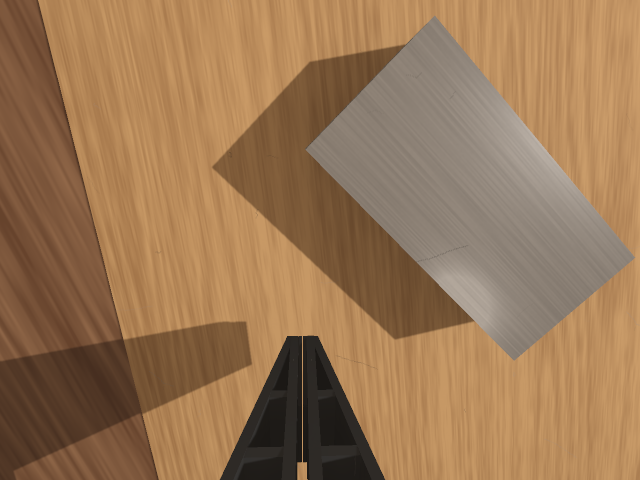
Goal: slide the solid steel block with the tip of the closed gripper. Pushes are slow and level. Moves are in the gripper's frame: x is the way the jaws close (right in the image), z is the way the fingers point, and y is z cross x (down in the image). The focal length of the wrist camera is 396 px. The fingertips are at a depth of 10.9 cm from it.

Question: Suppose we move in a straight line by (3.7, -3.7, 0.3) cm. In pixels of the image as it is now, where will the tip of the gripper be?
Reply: (444, 229)

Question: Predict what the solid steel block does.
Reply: It slides along with almost no turn.

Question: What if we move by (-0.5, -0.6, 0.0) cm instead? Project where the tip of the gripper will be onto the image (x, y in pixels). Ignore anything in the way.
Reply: (284, 342)

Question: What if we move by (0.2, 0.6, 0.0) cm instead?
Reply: (309, 378)

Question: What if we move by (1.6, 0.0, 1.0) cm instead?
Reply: (355, 340)
